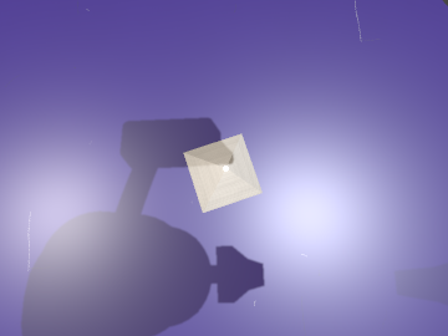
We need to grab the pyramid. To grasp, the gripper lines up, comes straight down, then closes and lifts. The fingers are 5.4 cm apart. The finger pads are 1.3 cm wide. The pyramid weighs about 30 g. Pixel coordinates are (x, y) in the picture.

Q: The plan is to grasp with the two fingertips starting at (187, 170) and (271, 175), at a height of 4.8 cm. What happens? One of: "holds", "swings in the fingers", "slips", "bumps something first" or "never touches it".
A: never touches it
